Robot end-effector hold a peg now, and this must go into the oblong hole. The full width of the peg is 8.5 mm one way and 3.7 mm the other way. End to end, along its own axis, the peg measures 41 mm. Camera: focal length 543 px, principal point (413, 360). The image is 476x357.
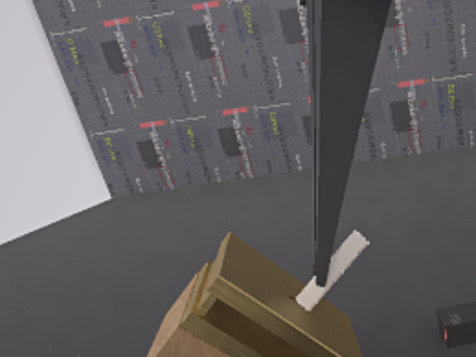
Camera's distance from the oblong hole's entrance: 25.3 cm
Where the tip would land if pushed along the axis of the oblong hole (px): (301, 306)
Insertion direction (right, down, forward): [-0.65, 0.73, 0.20]
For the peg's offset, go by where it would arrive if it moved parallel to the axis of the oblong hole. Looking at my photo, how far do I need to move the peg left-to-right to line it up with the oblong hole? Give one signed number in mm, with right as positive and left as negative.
-3.1 mm
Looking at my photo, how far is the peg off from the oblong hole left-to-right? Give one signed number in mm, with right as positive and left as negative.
+3.1 mm
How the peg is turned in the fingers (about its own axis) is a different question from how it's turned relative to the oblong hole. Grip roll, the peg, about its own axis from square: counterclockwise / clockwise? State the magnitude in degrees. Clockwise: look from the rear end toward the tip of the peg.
Hard to tell from this view: probably between 58° clockwise and 13° clockwise. A closer look or another angle would help.
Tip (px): (302, 305)
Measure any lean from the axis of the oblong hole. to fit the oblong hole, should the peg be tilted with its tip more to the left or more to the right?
right
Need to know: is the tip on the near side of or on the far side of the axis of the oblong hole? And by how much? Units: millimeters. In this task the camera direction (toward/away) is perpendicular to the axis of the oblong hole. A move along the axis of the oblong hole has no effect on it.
Hard to tell from this view: probably between 12.0 mm to the near side and 2.0 mm to the far side. A closer look or another angle would help.
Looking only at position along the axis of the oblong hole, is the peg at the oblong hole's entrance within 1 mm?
Yes
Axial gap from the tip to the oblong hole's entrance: 0.8 mm
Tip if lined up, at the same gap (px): (297, 299)
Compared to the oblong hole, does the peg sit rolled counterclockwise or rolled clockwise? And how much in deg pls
Can't tell exactly from this view: probably between 43° clockwise and 2° counterclockwise. A closer look or another angle would help.
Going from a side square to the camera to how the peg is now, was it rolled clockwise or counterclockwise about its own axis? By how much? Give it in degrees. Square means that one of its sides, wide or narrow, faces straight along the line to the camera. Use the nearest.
Can't tell exactly from this view: probably between 48° clockwise and 3° clockwise. A closer look or another angle would help.
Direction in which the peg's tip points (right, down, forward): [-0.67, 0.73, 0.14]
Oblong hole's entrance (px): (296, 301)
